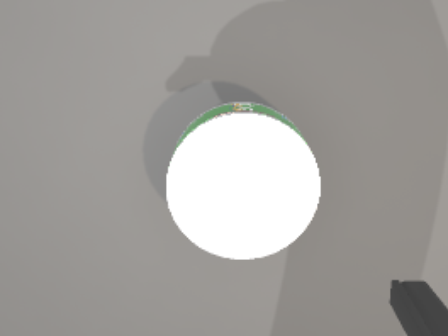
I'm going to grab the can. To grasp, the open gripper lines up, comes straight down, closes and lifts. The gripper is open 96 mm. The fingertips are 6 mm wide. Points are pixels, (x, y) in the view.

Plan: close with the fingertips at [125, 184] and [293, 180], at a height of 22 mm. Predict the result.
A finger hits the can on the way in.
